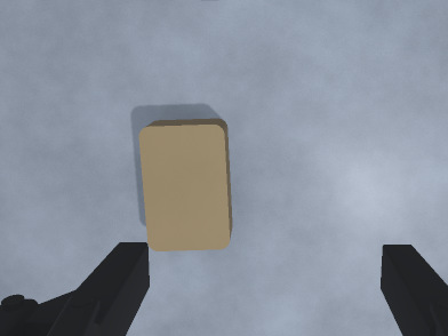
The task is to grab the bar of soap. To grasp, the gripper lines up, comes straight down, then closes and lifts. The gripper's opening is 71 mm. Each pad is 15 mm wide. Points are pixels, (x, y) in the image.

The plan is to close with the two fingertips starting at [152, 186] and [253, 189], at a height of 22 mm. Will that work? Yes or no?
No
